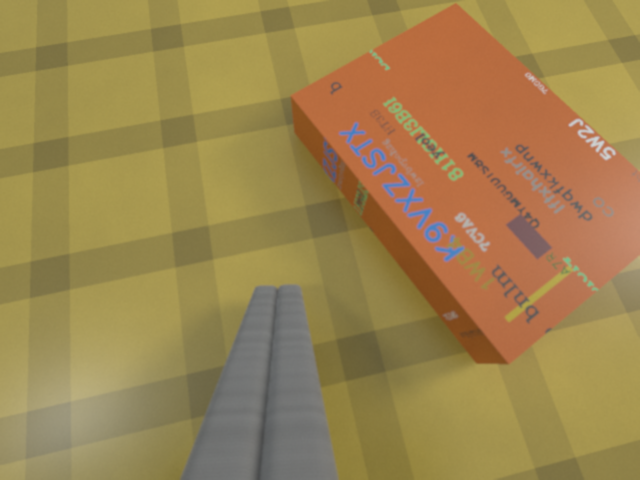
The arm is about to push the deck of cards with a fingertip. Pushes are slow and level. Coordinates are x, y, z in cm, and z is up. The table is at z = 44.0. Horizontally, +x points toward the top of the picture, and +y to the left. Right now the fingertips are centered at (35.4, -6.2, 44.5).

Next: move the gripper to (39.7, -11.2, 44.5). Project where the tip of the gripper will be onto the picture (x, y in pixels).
(442, 160)

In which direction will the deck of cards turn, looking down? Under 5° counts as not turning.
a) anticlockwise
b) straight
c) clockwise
c
